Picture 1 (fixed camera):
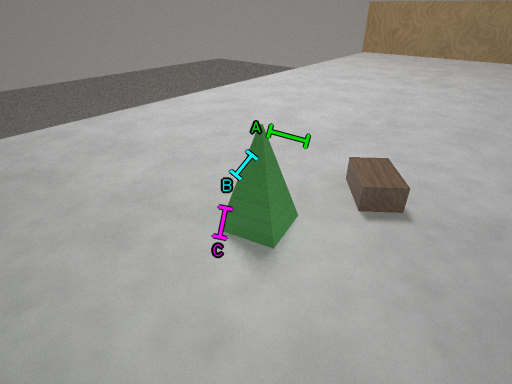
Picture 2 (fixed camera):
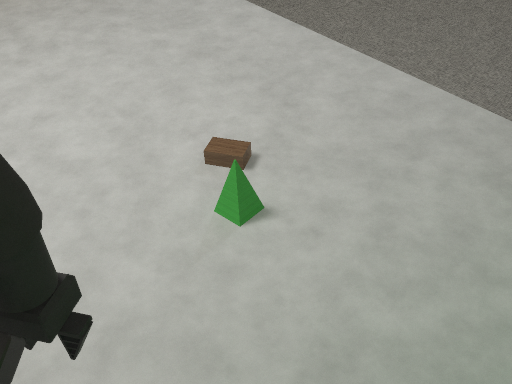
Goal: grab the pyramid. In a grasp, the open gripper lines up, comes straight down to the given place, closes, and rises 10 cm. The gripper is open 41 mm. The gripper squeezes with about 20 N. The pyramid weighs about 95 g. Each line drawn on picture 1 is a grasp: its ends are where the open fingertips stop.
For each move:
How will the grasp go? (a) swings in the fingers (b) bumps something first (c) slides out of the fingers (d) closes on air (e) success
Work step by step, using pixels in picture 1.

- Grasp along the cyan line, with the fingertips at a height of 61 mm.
Open fingertips: [235, 174] and [251, 155]
Way in: clear.
The fingers overlap it by 16 mm from their tips.
Width at the pads: 21 mm
Once gripped, the pads press on it about 20° from head-on.
Weight: about 95 g
Center of mass: [259, 199], 9 mm horizontally from the middle of where it's gripped
The pads can hold that.
Answer: e
